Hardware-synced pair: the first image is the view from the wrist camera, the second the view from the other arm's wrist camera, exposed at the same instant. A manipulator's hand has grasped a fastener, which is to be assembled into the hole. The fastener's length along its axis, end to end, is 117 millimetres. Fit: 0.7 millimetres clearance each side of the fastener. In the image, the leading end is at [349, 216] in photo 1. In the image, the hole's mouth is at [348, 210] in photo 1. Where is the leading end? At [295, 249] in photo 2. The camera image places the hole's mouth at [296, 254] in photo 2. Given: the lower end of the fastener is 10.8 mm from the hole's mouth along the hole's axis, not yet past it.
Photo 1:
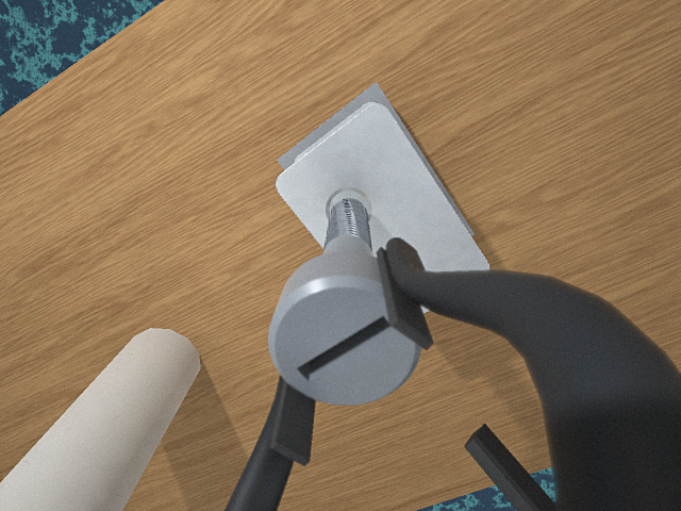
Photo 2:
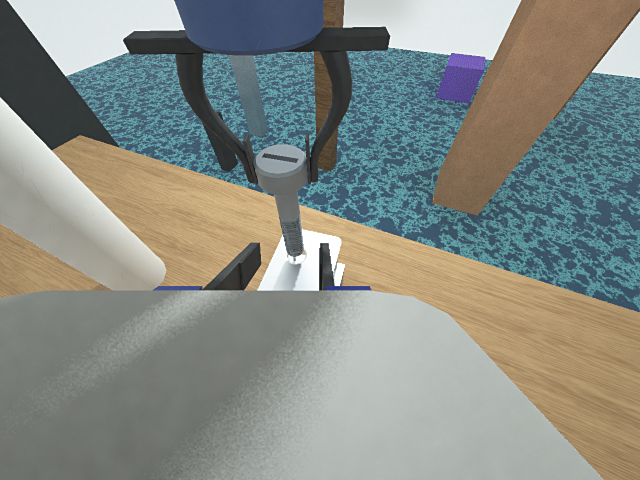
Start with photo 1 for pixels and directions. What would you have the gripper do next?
It's lined up and straight, so push it straight in.
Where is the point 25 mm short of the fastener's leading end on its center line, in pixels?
[348, 231]
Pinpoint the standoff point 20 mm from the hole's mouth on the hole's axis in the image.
[348, 221]
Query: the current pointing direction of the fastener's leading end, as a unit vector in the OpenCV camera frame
[0.03, -0.37, 0.93]
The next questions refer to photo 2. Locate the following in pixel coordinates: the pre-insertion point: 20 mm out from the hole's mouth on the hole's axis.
[294, 244]
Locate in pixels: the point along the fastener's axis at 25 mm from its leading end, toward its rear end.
[293, 236]
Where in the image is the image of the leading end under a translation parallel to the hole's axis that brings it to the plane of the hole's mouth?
[296, 255]
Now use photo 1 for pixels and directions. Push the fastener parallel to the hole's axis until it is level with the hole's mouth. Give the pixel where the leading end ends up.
[349, 210]
